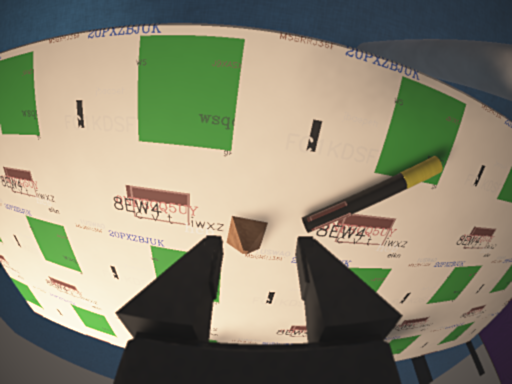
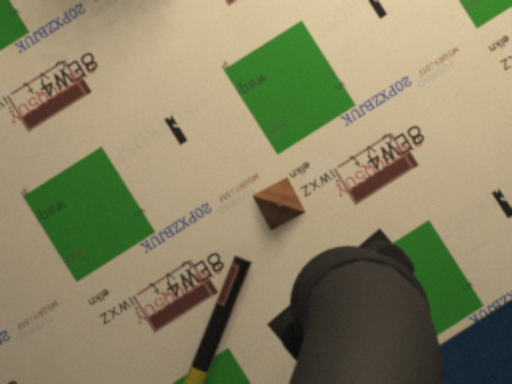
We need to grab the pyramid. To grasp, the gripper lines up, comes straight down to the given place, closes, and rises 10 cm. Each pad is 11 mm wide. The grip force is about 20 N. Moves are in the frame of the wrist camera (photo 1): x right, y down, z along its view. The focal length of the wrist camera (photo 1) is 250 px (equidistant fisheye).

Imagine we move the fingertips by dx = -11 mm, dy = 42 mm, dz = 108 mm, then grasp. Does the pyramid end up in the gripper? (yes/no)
no

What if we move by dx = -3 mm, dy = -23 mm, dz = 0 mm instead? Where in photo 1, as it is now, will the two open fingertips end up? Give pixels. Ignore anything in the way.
(216, 199) and (290, 200)

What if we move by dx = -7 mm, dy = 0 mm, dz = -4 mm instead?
(207, 246) and (282, 247)

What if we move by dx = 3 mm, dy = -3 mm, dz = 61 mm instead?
(237, 223) and (287, 224)

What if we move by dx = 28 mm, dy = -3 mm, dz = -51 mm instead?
(291, 271) and (397, 264)

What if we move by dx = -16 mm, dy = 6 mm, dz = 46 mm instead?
(209, 239) and (262, 240)

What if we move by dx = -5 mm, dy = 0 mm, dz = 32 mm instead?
(222, 234) and (280, 235)

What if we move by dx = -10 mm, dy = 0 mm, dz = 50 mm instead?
(218, 230) and (270, 230)
